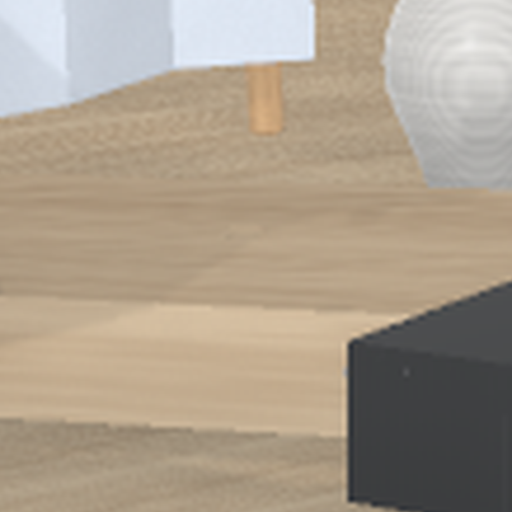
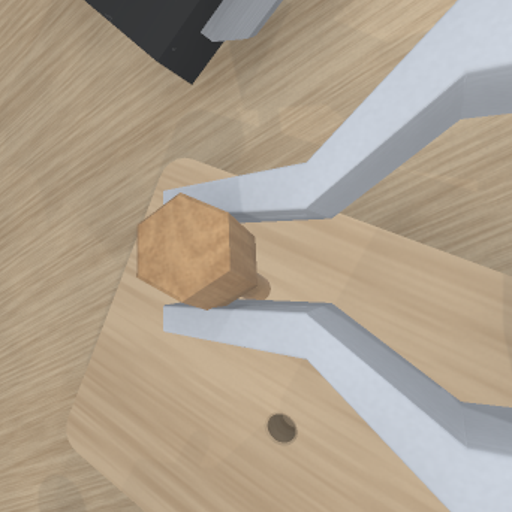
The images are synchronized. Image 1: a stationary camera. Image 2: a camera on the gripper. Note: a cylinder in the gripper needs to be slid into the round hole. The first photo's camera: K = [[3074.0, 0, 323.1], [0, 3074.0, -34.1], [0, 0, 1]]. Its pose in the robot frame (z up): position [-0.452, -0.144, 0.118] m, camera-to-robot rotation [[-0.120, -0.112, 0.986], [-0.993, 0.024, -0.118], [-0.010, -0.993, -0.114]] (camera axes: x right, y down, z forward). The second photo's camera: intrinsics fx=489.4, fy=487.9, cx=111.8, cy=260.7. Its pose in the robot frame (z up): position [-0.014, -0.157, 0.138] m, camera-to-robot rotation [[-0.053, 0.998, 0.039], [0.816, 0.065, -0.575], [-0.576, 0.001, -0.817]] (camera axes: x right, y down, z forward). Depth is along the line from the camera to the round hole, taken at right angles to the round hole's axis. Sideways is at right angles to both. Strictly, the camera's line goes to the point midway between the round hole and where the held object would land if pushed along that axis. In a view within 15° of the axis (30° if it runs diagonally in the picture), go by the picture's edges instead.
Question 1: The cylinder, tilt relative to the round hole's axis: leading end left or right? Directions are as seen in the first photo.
Right
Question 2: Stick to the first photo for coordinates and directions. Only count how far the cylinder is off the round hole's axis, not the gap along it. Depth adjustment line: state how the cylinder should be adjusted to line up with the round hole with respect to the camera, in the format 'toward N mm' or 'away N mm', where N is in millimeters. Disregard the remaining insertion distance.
away 34.4 mm
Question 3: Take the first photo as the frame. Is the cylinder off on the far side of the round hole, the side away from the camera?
No
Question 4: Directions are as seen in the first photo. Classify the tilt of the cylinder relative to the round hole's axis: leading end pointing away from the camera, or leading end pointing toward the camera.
Away
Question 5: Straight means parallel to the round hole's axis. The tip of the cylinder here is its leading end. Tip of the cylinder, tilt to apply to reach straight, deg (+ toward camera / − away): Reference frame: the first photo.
11°
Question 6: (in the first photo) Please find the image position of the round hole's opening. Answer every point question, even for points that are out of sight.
x=244, y=232
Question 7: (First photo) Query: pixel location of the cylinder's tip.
x=267, y=130
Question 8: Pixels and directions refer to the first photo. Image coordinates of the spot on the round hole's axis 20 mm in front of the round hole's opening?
x=242, y=108
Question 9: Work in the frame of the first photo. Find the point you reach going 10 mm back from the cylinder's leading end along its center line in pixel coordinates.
x=263, y=66
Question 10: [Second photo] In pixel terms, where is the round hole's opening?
x=280, y=428
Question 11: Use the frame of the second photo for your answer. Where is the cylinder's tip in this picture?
x=257, y=289
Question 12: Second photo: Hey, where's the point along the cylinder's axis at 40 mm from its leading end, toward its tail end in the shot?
x=181, y=246
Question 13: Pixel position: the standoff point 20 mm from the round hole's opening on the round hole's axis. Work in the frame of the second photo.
x=252, y=456
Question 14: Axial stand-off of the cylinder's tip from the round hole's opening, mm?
22.3 mm
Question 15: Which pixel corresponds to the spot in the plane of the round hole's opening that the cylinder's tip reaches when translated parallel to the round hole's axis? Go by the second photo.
x=288, y=284
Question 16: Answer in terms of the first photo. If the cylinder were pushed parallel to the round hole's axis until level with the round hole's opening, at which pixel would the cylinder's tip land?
x=269, y=278
